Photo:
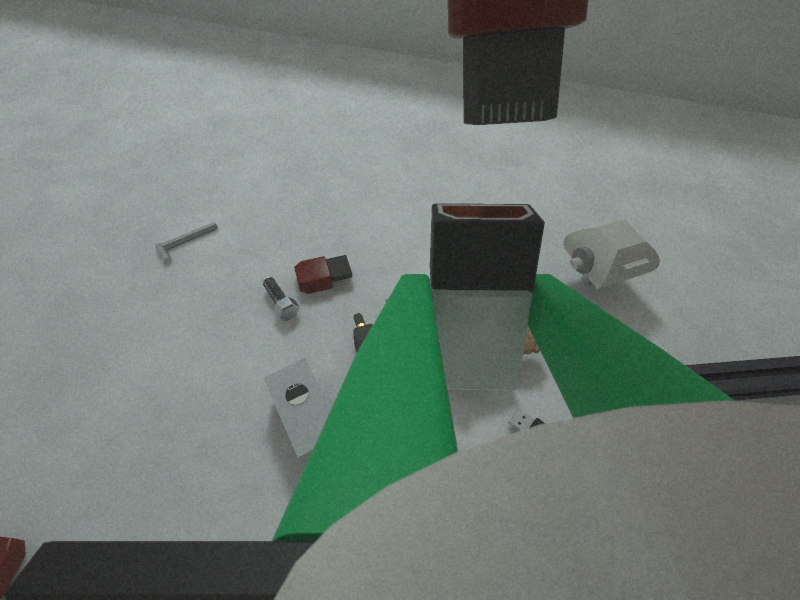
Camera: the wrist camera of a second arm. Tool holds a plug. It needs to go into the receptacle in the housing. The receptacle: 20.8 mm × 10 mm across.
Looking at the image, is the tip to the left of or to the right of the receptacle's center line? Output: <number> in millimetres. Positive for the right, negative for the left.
3

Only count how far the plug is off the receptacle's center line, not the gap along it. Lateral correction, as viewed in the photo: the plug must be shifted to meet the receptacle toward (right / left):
Left

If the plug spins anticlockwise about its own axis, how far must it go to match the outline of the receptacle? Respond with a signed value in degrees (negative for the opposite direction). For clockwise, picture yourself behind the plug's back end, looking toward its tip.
5

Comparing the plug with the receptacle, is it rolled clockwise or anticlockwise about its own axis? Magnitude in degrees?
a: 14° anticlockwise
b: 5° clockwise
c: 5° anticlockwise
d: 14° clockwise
b

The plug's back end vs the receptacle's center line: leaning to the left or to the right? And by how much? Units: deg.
left, 4°

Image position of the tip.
(509, 120)

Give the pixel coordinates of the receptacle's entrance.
(485, 211)

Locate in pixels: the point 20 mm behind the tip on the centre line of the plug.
(513, 13)

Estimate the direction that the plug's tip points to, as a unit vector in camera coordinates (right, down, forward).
[0.07, 0.88, 0.48]

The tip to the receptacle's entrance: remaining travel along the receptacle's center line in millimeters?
21 mm

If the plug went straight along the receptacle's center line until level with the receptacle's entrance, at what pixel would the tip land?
(498, 211)
